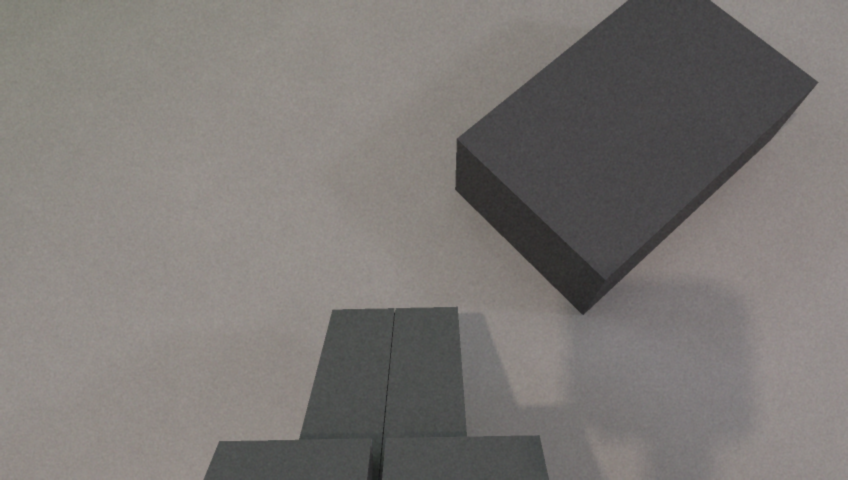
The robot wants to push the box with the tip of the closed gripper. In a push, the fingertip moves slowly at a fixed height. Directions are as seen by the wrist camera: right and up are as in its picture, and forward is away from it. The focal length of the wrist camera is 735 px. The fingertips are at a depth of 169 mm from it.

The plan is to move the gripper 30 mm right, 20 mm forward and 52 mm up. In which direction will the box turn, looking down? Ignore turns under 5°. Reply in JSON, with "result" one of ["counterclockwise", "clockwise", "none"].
{"result": "clockwise"}

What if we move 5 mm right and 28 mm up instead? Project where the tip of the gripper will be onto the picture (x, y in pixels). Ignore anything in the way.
[420, 228]

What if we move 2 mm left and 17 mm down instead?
[390, 423]

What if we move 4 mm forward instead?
[397, 345]

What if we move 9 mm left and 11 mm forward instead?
[362, 341]

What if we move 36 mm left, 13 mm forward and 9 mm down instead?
[251, 377]
